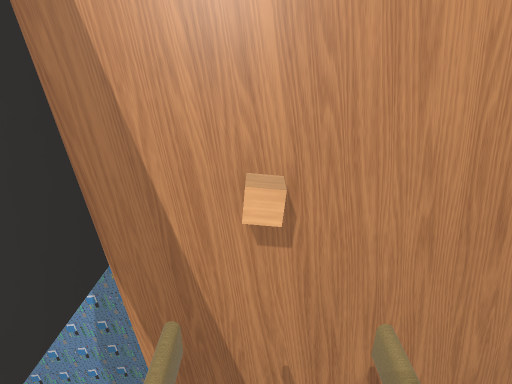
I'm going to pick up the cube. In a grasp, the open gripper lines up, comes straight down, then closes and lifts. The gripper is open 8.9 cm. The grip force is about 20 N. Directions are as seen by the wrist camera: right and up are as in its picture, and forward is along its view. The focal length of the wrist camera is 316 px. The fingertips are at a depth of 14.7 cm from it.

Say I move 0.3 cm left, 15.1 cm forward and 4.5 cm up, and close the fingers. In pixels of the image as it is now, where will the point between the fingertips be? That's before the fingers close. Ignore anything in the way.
(263, 217)

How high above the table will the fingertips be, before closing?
2.7 cm

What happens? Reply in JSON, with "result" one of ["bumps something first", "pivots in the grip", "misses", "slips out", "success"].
{"result": "success"}
